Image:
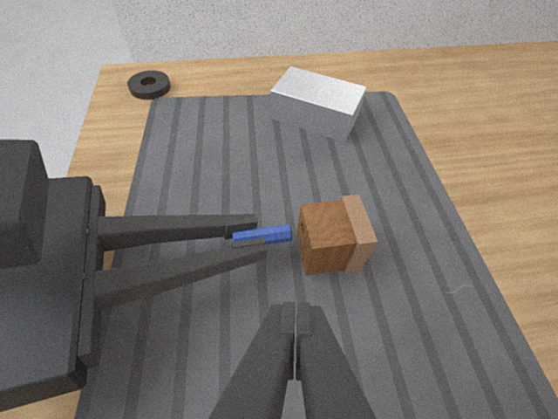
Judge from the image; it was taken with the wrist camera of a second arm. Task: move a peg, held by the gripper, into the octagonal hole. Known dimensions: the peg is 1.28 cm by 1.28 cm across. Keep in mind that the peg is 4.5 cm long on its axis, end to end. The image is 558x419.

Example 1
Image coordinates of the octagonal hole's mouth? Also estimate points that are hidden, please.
(302, 231)
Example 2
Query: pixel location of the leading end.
(291, 232)
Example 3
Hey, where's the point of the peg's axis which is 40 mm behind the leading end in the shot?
(240, 239)
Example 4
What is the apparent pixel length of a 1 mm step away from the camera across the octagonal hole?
0.2
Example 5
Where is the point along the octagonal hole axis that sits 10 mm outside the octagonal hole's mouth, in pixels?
(289, 233)
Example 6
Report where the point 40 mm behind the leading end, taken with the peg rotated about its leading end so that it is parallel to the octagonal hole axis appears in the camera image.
(239, 238)
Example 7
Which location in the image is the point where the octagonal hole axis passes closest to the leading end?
(291, 232)
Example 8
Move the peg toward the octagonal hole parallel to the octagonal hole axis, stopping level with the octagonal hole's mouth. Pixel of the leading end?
(301, 231)
